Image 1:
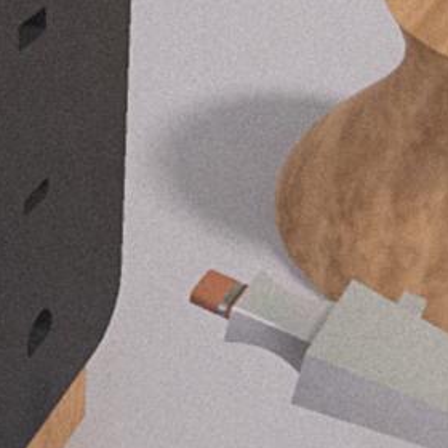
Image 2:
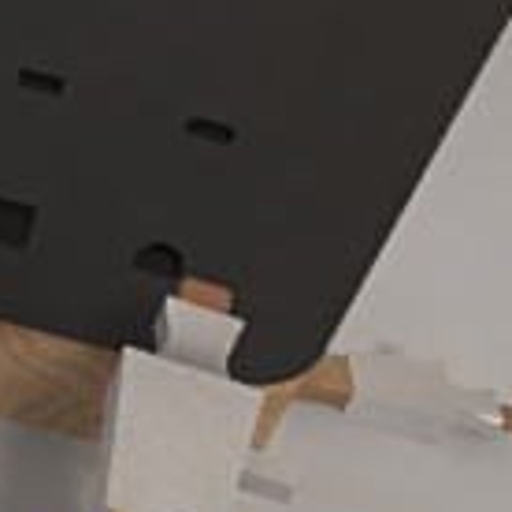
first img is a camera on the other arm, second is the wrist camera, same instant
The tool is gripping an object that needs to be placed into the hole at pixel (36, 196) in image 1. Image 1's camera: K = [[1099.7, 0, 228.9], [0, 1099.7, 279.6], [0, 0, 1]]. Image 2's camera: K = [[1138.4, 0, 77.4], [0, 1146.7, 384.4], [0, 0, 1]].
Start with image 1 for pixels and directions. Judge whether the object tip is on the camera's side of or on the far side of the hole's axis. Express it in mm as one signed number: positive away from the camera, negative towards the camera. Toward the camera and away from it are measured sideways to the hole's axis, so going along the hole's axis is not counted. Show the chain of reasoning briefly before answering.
Image 1: tip at (200, 285), hole at (36, 196)
Image 2: tip at (205, 290), hole at (210, 130)
Let g be the gap along the axis, d the offset away from image 1's camera, and s the offset downward in image 1
s ≈ 5.5 mm
In image 1 it looks 25.7 mm out along the axis: 0.92 g + 0.39 d - 0.01 s = 25.7
In image 2 it looks 0.5 mm across the axis (right is positive): 0.57 d - 0.82 s = 0.5
Solving: g = 24.3 mm, d = 8.8 mm
So: 8.8
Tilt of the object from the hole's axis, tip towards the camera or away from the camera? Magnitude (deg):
Away, 1°
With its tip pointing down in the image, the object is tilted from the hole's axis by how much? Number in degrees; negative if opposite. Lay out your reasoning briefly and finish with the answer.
Tip at (200, 285)
30 mm back along its center line: (392, 371)
If it were straight, that would be at (401, 345)
The difference has a component of 27.2 px down in the image
At about 7.23 px/mm, that's 27.2 / 7.23 = 3.8 mm
Its rear end leans asin(3.8 / 30) = 7° that way, so its tip points up in the image
So: -7
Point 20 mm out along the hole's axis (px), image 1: (167, 234)
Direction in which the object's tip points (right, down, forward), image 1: [-0.89, -0.39, 0.22]
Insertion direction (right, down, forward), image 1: [-0.94, -0.28, 0.22]
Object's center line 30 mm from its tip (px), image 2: (170, 458)
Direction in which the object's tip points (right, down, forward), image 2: [0.21, -0.72, 0.66]
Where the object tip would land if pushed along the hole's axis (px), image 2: (210, 190)
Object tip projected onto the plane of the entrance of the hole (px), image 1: (48, 239)
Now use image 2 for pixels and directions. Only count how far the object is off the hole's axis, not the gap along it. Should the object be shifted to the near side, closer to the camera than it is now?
Yes
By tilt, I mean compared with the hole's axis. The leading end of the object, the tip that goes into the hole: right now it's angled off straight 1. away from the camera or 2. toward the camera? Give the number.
2
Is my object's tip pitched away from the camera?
No.
